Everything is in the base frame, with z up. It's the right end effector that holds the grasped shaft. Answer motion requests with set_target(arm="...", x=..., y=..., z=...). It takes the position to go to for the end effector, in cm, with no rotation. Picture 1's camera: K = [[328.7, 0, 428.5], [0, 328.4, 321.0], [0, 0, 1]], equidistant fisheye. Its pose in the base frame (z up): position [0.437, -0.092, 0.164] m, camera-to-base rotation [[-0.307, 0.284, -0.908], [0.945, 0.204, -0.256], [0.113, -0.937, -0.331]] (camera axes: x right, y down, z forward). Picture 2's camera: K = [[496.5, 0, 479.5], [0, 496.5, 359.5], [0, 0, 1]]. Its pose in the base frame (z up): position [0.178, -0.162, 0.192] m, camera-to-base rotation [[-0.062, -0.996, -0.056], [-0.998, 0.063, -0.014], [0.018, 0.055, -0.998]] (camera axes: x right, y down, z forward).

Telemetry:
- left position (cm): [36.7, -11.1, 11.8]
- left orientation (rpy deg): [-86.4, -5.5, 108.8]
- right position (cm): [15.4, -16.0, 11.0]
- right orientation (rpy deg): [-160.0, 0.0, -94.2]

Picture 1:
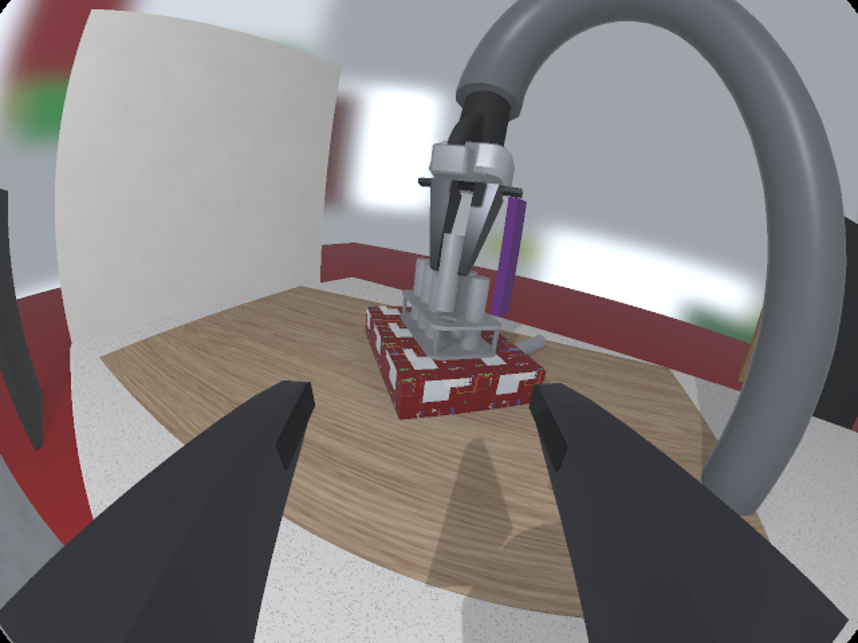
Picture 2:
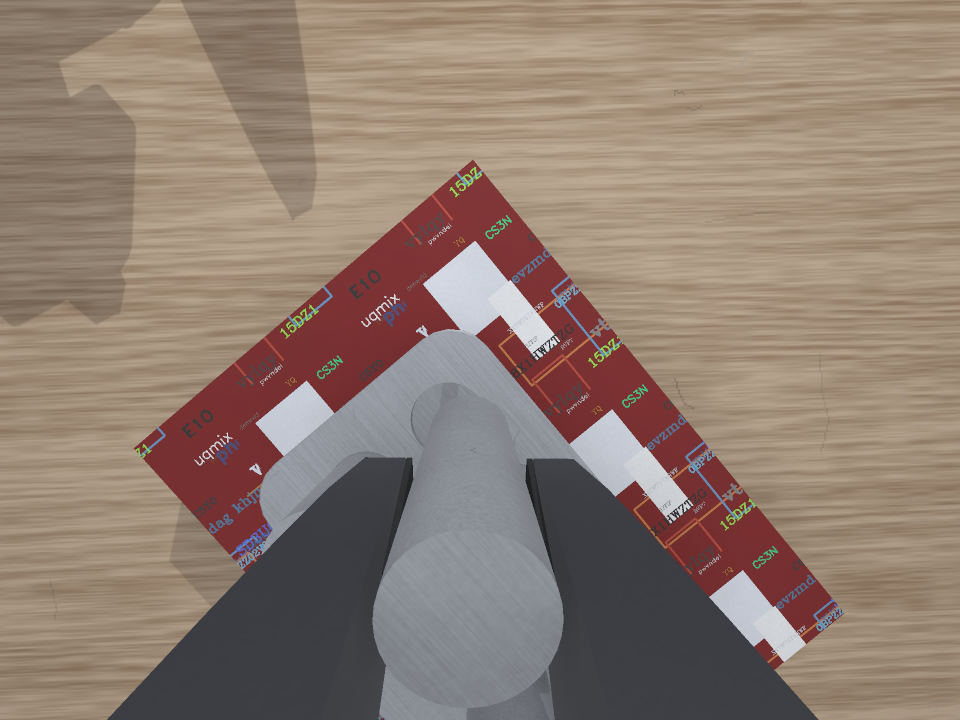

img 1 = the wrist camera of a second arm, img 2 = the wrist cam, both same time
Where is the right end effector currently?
[15.4, -16.0, 11.0]

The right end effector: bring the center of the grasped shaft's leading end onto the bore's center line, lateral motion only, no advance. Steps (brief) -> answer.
Now at [15.4, -16.0, 11.0]
Move by [0.2, 0.5, 0.0]
x: 15.4 + 0.2 = 15.6
y: -16.0 + 0.5 = -15.5
z: 11.0 + 0.0 = 11.0
Answer: set_target(arm="right", x=15.6, y=-15.5, z=11.0)
